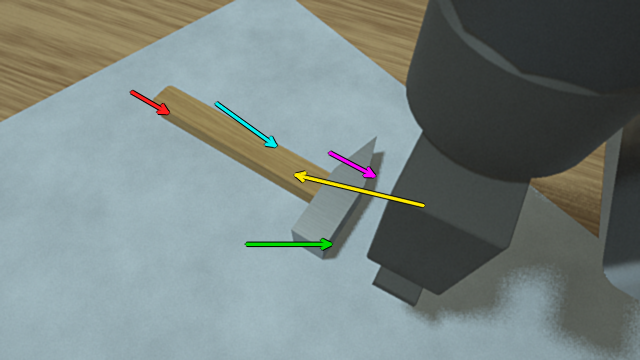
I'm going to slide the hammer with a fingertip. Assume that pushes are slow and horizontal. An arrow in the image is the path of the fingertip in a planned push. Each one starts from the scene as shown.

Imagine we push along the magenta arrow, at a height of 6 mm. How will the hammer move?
It slides, and turns clockwise by about 25° (seen from above).

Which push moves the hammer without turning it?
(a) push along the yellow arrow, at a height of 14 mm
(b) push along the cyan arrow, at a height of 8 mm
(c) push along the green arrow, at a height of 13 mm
(b)
